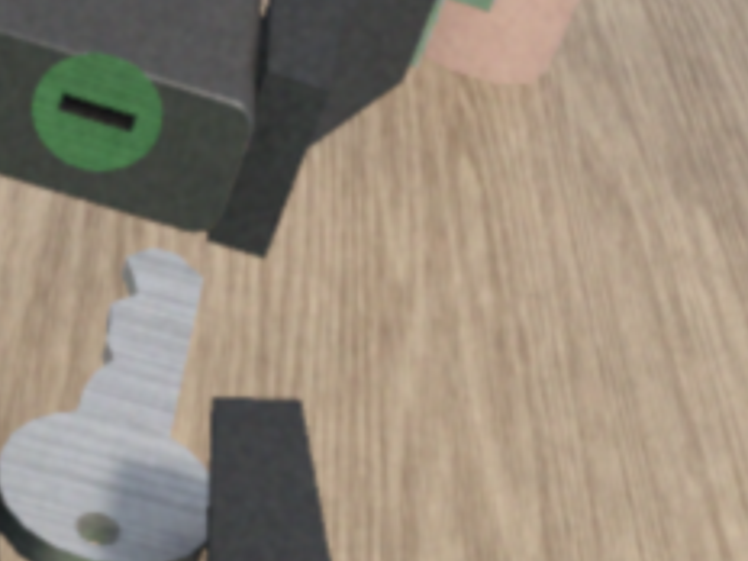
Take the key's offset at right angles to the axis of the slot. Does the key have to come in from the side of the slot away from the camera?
Yes
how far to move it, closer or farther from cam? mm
closer, 1.4 mm
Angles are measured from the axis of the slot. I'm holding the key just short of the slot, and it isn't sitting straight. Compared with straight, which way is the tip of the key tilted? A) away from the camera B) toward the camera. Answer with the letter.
B
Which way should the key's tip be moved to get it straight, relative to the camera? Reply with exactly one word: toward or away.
away
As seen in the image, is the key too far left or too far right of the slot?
Too far right
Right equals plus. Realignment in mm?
-9.7 mm
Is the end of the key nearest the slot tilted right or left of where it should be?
right
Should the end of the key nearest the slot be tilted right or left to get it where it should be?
left
